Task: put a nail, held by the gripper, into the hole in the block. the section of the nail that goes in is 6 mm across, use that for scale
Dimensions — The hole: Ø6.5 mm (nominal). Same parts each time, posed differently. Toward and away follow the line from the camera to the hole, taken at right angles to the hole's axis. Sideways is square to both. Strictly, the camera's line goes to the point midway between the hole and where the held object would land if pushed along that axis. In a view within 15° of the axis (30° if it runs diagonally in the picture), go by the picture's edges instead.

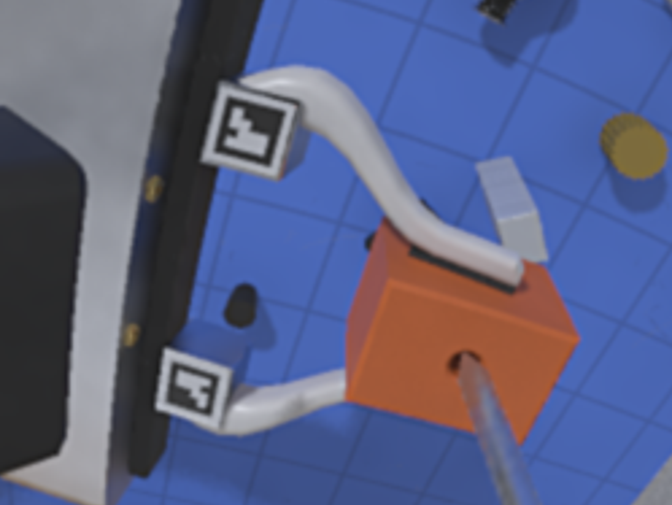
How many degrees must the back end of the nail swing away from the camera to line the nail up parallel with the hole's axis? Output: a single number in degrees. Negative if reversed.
-1

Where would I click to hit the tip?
(464, 354)

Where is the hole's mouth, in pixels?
(465, 367)

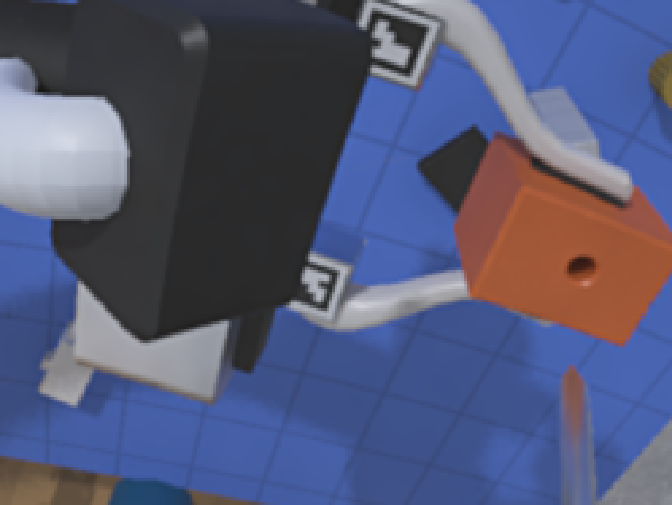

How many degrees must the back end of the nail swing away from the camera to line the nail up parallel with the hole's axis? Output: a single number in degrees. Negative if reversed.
11

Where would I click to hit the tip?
(570, 366)

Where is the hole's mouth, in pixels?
(582, 270)

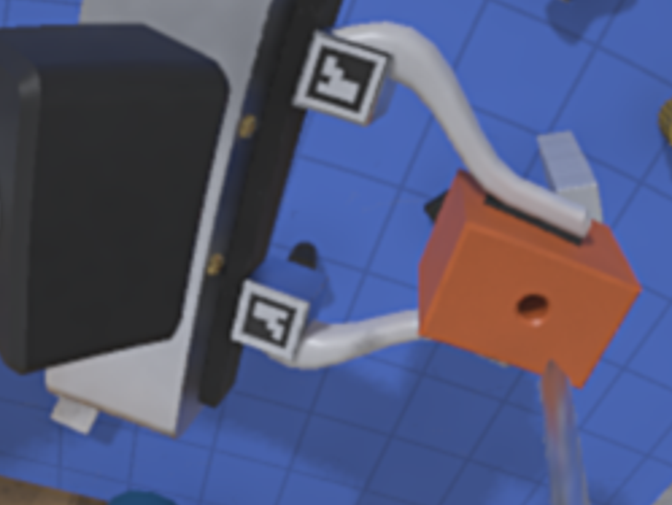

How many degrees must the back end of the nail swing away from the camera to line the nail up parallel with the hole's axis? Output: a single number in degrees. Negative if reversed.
3

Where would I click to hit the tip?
(551, 360)

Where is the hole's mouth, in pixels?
(533, 309)

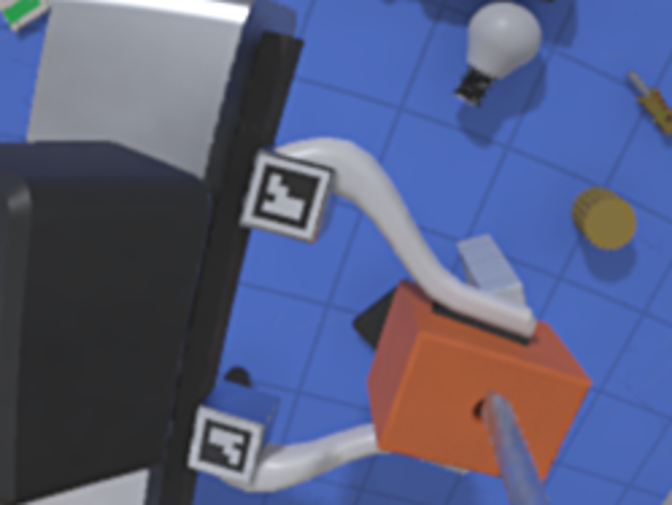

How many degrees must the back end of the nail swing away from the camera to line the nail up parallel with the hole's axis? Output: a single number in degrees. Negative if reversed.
1

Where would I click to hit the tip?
(489, 390)

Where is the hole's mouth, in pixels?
(489, 413)

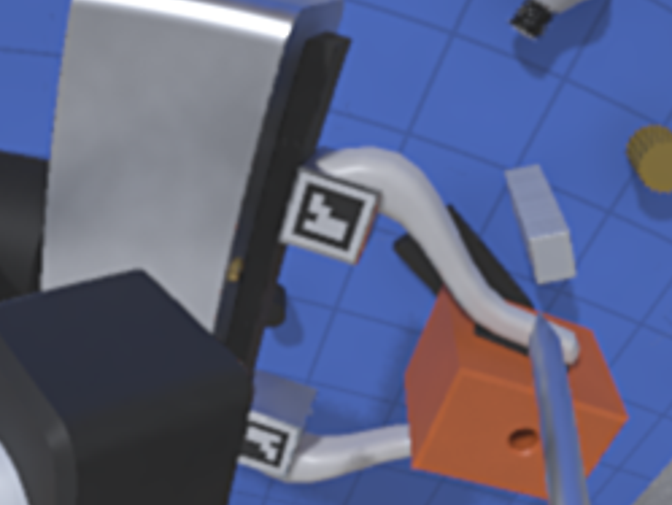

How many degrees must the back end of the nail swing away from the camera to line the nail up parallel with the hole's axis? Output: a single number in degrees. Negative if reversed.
-4

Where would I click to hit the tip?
(539, 313)

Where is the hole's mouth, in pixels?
(523, 442)

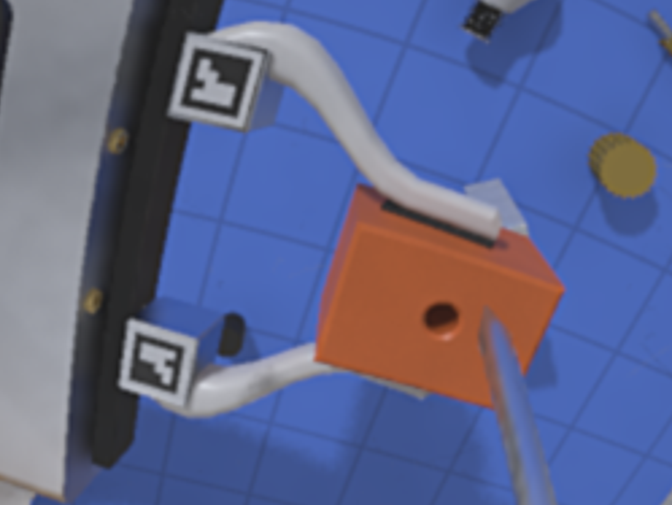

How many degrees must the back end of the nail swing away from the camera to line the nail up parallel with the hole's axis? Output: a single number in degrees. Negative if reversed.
-16

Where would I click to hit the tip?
(485, 307)

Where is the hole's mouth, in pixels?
(442, 320)

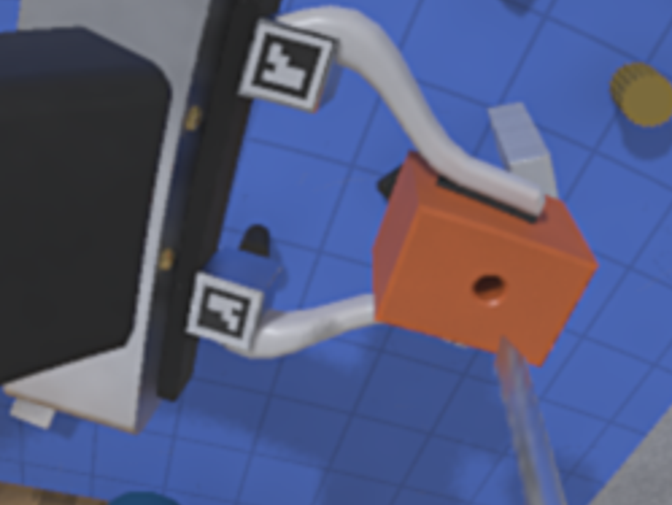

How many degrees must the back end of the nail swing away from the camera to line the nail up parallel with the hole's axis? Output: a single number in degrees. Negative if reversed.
0

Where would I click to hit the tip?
(503, 337)

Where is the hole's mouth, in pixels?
(489, 290)

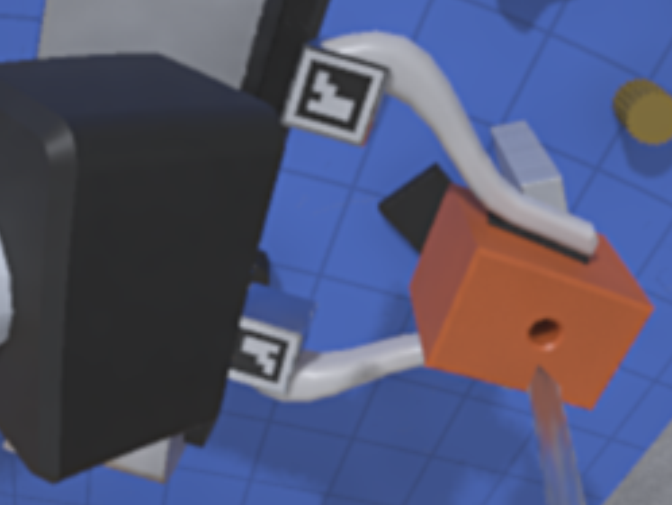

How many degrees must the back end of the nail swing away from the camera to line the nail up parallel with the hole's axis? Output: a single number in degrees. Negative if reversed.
8

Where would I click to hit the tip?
(538, 366)

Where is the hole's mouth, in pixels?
(545, 334)
